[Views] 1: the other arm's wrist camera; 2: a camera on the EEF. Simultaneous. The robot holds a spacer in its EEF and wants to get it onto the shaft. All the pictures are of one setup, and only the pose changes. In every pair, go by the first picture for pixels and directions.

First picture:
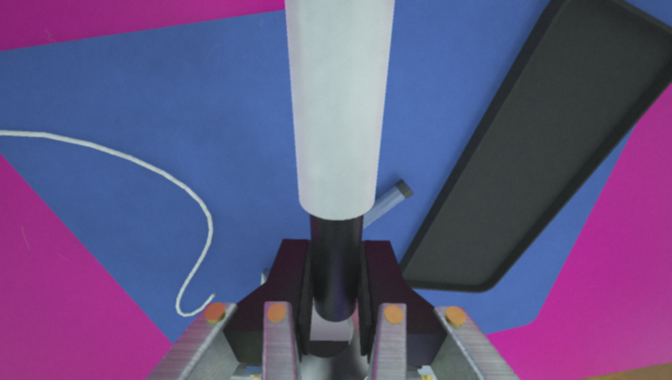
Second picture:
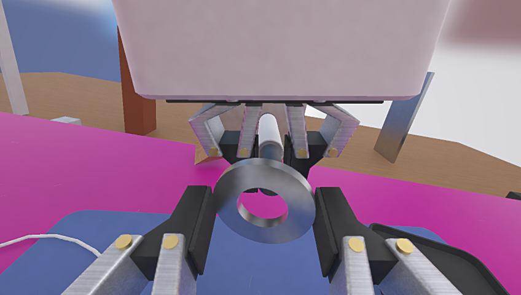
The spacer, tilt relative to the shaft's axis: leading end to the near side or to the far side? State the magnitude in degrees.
9° to the near side
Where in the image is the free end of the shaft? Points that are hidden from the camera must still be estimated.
[335, 305]
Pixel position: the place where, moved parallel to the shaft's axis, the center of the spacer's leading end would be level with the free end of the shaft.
[323, 304]
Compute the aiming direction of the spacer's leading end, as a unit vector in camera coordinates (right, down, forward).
[0.19, -0.76, -0.62]

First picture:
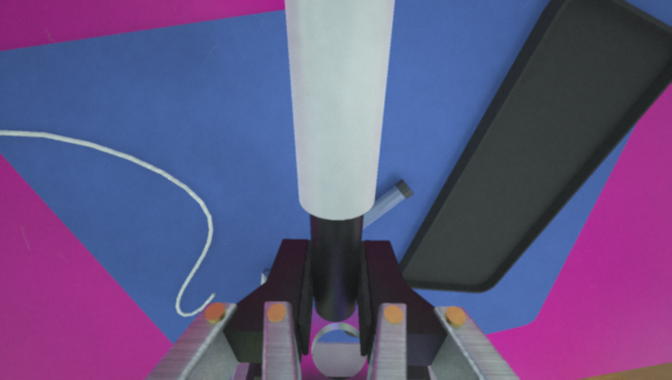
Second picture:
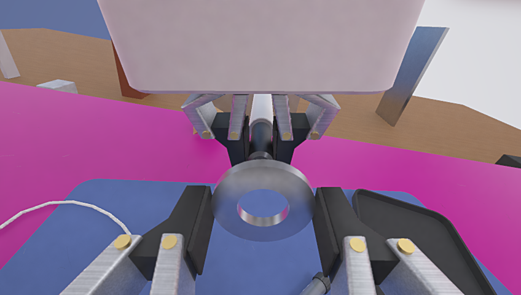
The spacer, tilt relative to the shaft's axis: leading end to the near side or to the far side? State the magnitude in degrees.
0°
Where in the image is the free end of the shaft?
[335, 305]
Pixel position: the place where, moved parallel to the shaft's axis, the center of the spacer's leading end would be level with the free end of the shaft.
[340, 305]
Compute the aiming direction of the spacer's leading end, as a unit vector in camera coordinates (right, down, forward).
[0.01, -0.86, -0.51]

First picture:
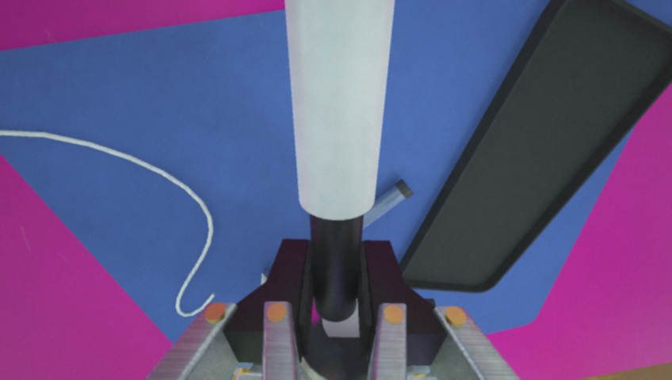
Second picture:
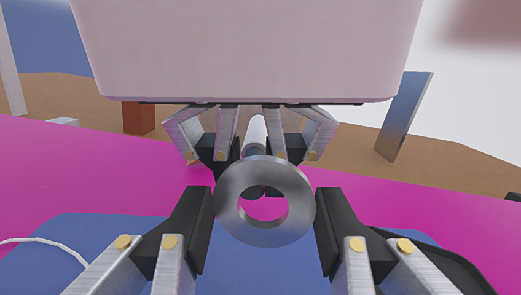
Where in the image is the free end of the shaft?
[335, 305]
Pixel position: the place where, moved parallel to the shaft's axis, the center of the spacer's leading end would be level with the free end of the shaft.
[353, 305]
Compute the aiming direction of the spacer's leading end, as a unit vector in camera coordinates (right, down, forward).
[0.12, -0.85, -0.52]

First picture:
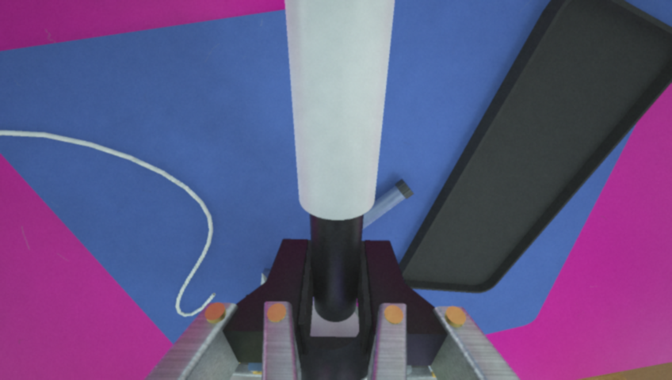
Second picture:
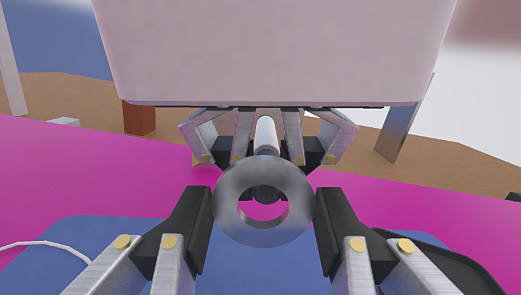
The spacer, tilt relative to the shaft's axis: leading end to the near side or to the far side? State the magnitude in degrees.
0°
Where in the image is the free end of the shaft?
[335, 305]
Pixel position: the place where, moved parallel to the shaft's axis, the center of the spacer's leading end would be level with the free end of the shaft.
[330, 307]
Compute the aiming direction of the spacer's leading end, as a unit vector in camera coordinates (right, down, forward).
[0.01, -0.86, -0.51]

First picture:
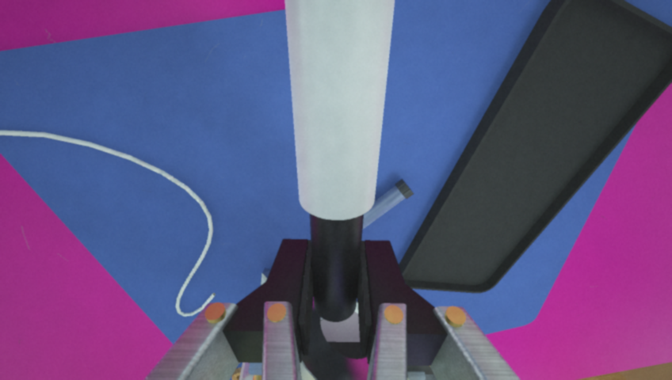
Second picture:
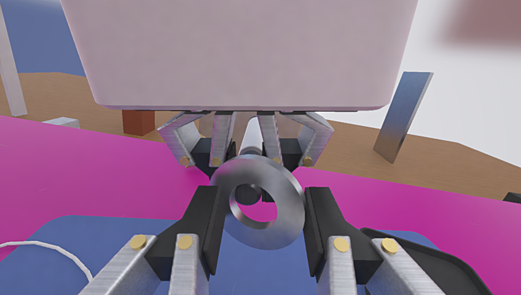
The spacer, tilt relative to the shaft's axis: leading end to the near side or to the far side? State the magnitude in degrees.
1° to the far side
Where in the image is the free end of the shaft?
[335, 305]
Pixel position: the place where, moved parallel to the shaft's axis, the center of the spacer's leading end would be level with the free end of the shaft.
[350, 312]
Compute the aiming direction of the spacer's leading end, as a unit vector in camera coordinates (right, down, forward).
[0.36, -0.80, -0.48]
